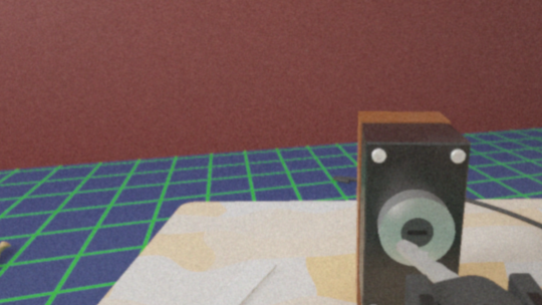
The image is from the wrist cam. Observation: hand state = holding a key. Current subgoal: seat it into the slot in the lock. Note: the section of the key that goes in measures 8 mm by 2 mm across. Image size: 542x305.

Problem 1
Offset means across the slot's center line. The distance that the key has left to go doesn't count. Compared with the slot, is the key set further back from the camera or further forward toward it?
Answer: Further forward

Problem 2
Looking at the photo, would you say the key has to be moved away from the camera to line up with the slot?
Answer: Yes

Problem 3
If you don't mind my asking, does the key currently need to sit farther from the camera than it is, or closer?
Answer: farther

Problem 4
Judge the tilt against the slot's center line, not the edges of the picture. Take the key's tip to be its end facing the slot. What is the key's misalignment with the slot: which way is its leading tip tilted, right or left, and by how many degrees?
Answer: Left, 20 degrees

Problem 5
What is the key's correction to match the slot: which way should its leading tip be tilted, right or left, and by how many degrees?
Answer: Right, 20 degrees

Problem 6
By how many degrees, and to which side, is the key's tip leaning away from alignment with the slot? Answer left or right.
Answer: 20 degrees, left

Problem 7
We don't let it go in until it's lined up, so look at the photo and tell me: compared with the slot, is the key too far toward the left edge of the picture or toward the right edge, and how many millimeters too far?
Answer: Toward the left edge, 7.1 mm
